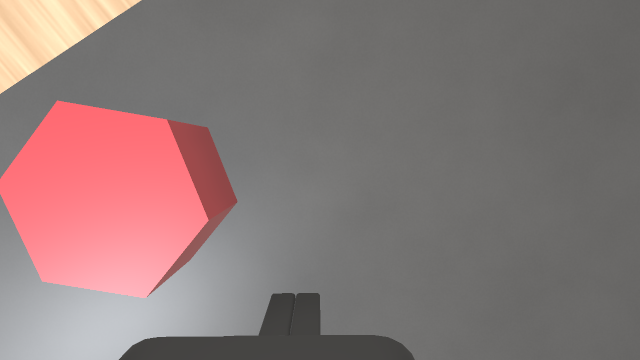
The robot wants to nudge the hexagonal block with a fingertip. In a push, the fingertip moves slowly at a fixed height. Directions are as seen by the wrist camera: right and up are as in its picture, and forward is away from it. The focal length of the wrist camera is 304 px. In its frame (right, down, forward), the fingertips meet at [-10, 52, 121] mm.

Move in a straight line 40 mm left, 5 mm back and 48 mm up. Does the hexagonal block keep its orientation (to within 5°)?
No

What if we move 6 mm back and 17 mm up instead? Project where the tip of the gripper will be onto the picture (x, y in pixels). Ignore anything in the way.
[293, 273]

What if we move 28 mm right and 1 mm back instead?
[365, 311]

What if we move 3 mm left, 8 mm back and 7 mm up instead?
[284, 300]

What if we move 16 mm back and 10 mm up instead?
[292, 302]

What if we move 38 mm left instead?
[201, 310]

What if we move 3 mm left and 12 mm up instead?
[287, 281]
